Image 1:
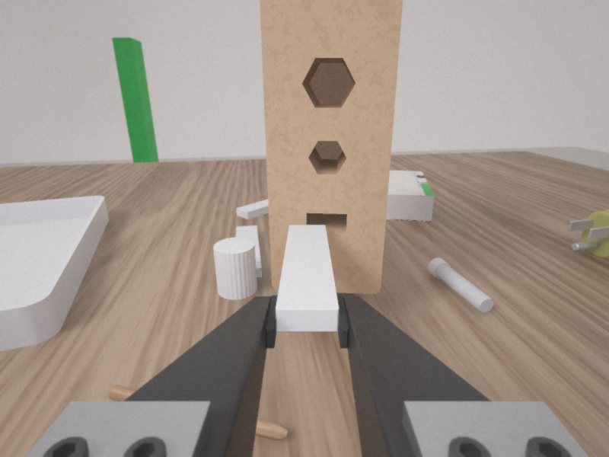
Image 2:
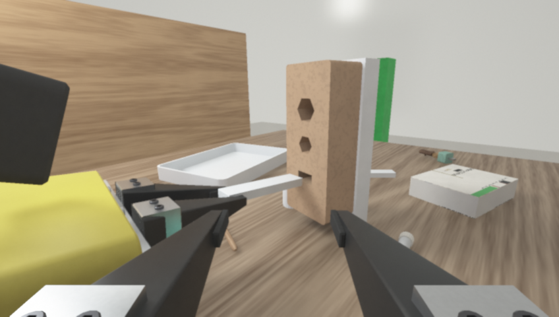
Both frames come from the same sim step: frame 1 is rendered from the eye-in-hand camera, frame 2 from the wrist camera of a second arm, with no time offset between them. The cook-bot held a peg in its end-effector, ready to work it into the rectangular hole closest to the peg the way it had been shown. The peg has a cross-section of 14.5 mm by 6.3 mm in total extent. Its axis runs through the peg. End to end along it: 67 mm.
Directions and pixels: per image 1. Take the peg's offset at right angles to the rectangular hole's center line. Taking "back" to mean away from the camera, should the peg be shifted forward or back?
forward

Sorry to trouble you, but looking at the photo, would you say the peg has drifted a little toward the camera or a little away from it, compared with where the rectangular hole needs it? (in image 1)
away

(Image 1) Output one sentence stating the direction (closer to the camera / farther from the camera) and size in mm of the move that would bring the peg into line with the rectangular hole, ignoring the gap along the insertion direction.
Move it 4.3 mm closer to the camera.

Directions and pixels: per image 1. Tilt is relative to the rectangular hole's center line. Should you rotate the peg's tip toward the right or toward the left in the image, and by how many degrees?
Toward the right, 4°

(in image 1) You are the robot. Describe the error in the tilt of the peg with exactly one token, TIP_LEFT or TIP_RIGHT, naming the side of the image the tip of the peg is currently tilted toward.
TIP_LEFT

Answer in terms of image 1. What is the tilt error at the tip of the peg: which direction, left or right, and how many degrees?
Left, 4°

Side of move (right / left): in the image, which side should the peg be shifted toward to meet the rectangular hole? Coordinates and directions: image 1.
Right

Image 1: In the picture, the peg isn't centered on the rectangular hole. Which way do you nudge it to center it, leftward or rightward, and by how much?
Rightward, 7.1 mm

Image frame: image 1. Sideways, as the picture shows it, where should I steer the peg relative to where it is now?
Further right

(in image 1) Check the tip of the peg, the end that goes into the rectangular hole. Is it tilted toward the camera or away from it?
Away from it
